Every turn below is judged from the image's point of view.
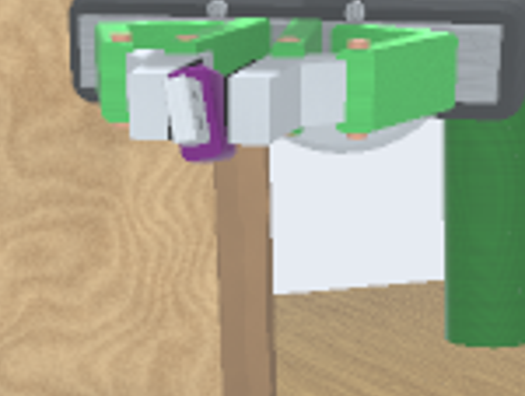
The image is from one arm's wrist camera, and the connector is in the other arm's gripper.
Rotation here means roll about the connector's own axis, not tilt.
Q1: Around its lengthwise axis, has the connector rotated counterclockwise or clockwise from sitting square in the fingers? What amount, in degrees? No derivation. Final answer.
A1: 14° counterclockwise
